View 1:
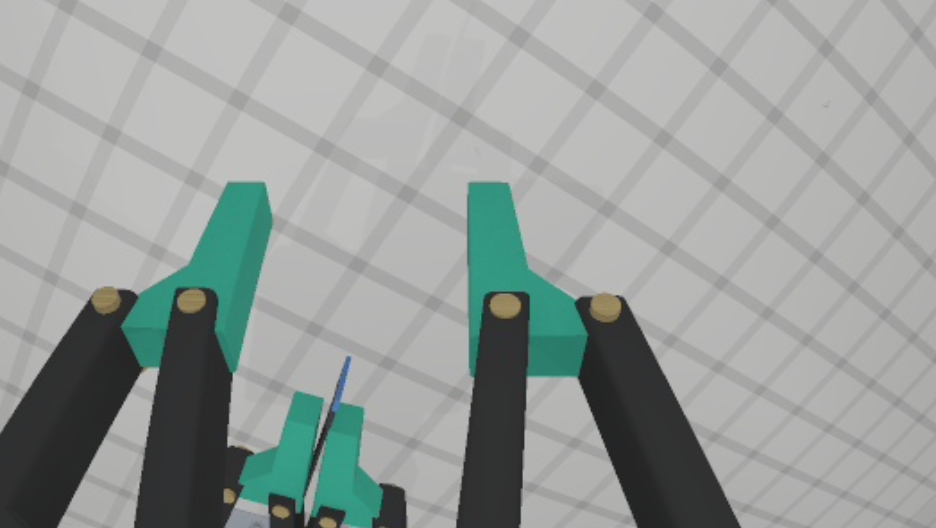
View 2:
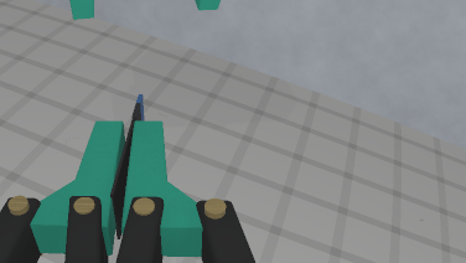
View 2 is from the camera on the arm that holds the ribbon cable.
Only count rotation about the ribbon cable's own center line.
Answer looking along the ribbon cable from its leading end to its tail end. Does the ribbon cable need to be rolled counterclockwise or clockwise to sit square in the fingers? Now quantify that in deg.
0.0 degrees
